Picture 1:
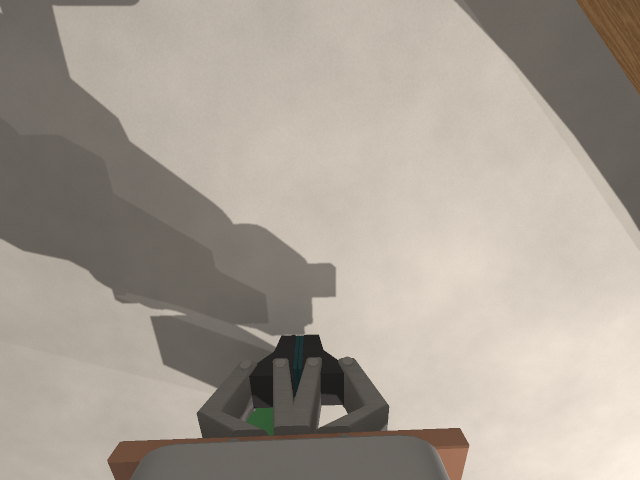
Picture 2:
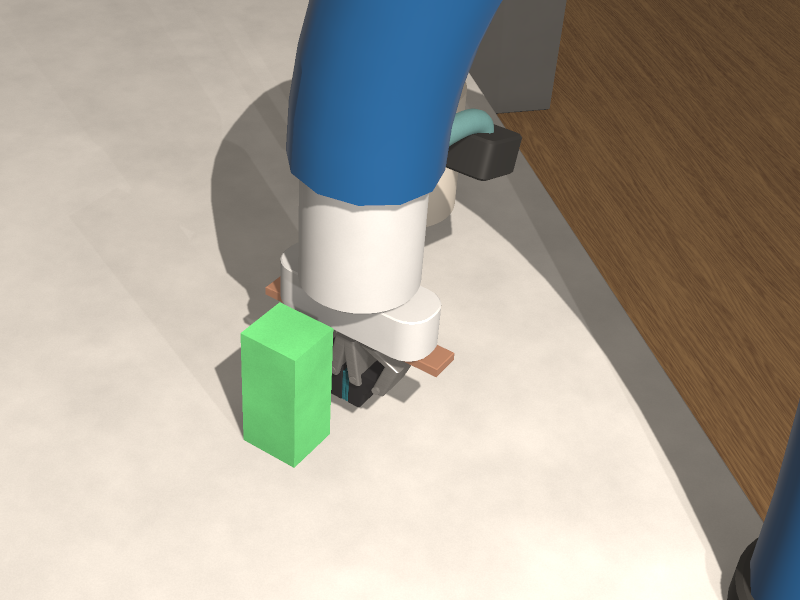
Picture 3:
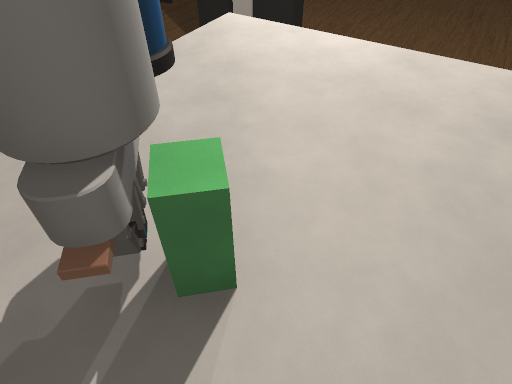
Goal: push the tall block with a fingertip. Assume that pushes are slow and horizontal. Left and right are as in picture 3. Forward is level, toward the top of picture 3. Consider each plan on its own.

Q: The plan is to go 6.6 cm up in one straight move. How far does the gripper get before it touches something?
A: All the way

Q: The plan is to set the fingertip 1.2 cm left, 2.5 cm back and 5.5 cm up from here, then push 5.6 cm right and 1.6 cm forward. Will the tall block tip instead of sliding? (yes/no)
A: yes

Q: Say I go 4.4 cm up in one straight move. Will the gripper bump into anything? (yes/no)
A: no

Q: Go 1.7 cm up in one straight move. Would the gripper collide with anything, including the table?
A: No
